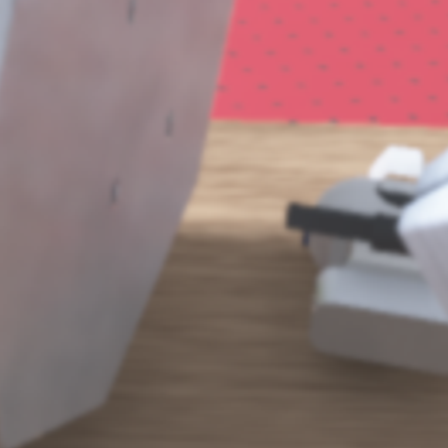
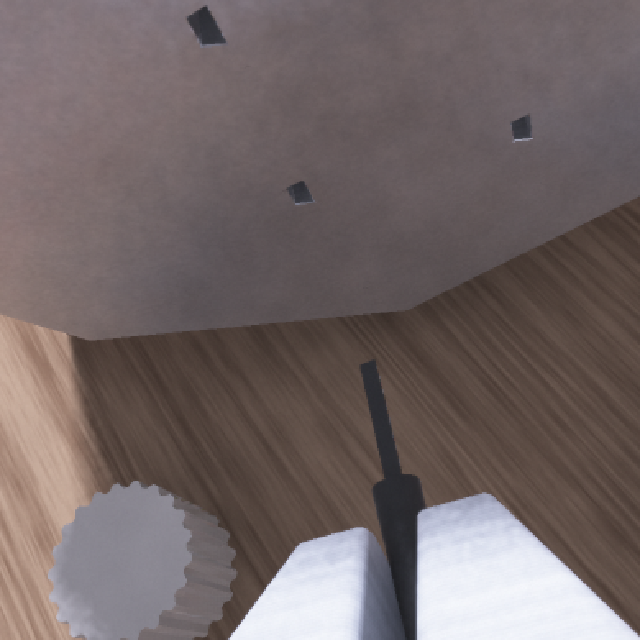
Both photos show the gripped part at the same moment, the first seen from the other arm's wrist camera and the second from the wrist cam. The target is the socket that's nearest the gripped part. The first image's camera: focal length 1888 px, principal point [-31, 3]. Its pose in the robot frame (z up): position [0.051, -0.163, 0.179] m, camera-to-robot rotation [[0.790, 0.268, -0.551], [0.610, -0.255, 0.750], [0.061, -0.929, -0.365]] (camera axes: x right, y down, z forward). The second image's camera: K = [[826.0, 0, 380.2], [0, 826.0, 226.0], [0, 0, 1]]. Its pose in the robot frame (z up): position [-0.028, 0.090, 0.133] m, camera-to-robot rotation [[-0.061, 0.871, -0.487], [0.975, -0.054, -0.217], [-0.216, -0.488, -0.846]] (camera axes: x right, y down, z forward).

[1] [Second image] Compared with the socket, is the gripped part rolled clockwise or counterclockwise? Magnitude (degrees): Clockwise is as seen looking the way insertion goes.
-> Clockwise, 7°

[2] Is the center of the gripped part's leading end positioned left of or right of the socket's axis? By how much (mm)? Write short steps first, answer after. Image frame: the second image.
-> Tip at [369, 369], socket at [300, 194]
Gap along the axis ≈ 25.5 mm
Pushed straight in, it lands at [331, 180]
Its miss has a component of 33.8 px right
Scale that way ≈ 8.02 px/mm
Offset = 33.8 / 8.02 = 4.2 mm
=> Right, 4.2 mm

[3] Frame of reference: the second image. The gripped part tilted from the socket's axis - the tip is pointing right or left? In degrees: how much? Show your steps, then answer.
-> Tip at [369, 369]
20 mm back along its center line: [412, 558]
If it were straight, that would be at [407, 562]
The difference has a component of 5.1 px right
At about 10.57 px/mm, that's 5.1 / 10.57 = 0.5 mm
Its back end leans asin(0.5 / 20) = 1° that way, so its tip points left
=> Left, 1°

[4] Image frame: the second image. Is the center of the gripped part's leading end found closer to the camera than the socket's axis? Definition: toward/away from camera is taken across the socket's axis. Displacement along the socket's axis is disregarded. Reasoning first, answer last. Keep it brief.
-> The second image: tip at [369, 369], socket at [300, 194]
The first image: tip at [286, 216], socket at [114, 194]
Let g be the gap along the axis, d the offset away from the second image's camera, and s the offset to the right in the second image
s ≈ 4.2 mm
In the second image it looks 19.8 mm out along the axis: 0.82 g + 0.57 d - 0.01 s = 19.8
In the first image it looks -2.9 mm across the axis (down is positive): 0.95 d - 0.3 s = -2.9
Solving: g = 25.4 mm, d = -1.7 mm
=> Yes
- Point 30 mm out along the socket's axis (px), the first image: [308, 241]
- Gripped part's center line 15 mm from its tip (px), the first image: [387, 233]
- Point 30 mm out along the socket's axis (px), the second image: [339, 421]
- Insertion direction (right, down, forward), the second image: [-0.19, -0.83, 0.53]
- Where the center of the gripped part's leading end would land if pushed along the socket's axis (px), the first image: [123, 177]
